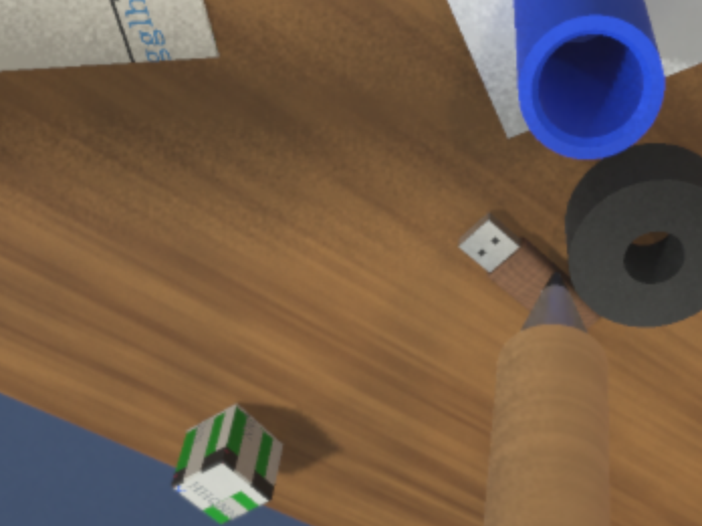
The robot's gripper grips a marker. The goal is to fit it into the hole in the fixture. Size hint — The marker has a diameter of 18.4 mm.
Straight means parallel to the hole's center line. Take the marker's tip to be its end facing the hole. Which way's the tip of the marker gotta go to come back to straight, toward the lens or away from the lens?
Away
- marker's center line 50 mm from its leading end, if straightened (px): x=572, y=474
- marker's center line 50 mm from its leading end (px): x=548, y=491
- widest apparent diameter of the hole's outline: 108 px
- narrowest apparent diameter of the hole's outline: 101 px
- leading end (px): x=556, y=276
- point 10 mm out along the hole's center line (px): x=595, y=117
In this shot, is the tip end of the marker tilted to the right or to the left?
It's tilted to the right.
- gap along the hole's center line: 2.55 cm
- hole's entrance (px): x=591, y=91
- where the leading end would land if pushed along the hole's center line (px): x=549, y=201
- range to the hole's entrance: 19.5 cm
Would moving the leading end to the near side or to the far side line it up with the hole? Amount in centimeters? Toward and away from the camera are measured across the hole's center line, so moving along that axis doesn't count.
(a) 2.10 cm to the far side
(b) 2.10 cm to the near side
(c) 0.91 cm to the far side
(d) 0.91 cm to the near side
b
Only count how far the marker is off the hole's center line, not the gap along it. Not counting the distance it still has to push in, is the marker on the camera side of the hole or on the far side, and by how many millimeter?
On the far side, 21.0 mm.
